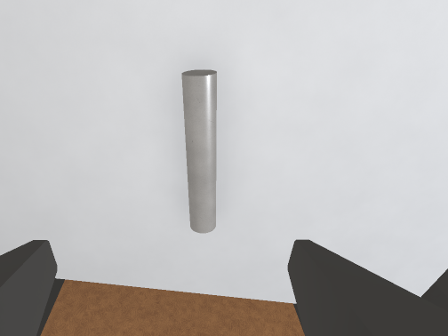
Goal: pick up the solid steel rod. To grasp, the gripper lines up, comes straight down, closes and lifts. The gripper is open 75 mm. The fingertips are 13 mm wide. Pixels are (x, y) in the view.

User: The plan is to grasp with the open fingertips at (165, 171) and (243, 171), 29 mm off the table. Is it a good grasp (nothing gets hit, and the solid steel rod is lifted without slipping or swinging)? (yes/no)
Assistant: no
